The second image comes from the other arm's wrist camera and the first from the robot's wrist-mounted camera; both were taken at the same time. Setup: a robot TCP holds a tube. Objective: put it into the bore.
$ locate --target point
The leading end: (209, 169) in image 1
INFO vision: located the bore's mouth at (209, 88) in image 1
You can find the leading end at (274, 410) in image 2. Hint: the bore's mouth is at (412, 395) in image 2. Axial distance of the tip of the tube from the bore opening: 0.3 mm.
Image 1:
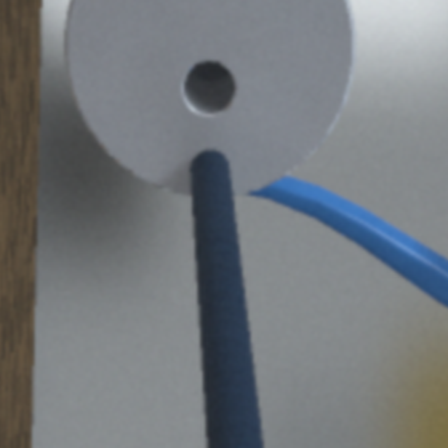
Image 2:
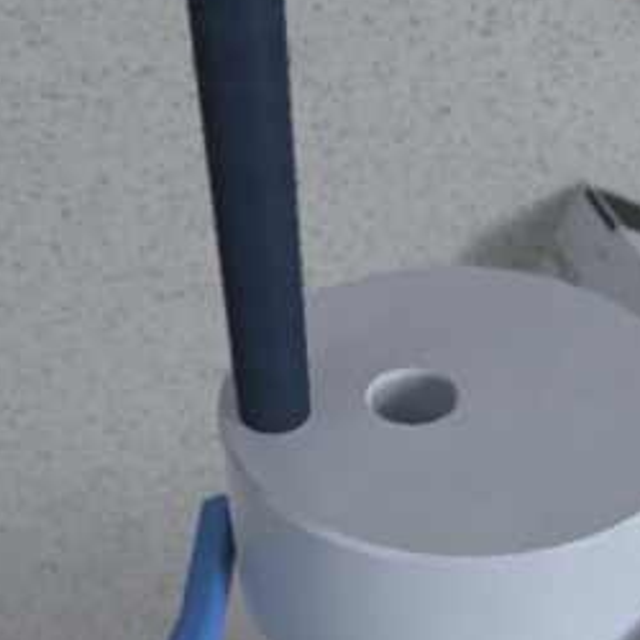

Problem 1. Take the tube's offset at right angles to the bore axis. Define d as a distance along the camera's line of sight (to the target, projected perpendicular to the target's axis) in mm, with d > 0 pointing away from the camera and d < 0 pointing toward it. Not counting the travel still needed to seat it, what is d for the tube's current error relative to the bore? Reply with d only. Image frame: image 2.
-1.9
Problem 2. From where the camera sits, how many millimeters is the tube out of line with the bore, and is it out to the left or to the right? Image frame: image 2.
13.2 mm, to the left
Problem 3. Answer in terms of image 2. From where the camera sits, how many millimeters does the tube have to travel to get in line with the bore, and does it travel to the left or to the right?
13.2 mm, to the right
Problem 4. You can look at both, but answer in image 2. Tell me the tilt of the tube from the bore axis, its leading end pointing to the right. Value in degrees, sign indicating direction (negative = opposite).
0
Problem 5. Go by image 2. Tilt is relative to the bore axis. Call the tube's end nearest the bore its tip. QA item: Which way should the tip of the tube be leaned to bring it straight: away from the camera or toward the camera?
The tip should be leaned 3° toward the camera.
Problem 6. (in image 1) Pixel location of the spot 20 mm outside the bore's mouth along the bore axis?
(206, 134)
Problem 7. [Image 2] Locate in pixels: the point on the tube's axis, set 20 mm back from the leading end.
(256, 221)
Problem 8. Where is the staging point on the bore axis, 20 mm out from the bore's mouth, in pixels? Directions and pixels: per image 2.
(413, 202)
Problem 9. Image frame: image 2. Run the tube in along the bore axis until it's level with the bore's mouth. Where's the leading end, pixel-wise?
(274, 413)
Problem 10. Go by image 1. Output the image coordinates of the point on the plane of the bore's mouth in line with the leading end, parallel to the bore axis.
(209, 168)
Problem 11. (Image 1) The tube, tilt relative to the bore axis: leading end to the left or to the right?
left
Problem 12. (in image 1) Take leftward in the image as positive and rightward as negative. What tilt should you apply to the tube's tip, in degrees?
-3°
